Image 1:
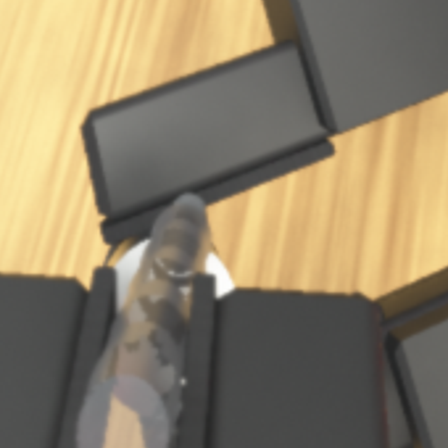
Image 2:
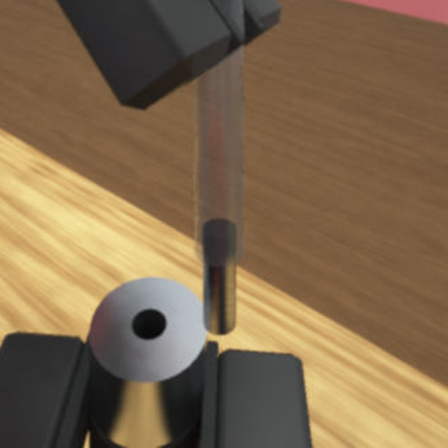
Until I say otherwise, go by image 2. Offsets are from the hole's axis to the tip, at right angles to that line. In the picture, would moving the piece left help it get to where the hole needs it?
Yes
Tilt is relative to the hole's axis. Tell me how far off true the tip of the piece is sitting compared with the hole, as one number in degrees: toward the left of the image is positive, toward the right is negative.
-3°
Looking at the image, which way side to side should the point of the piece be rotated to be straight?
Left
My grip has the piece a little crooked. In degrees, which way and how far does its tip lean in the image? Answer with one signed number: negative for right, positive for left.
-3°
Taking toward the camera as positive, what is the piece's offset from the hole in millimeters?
5.6 mm
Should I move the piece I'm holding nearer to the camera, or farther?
I should move it farther.
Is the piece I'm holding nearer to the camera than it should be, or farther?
It's nearer than it should be.
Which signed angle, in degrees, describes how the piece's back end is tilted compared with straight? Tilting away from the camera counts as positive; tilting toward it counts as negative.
+9°
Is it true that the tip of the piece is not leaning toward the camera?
No
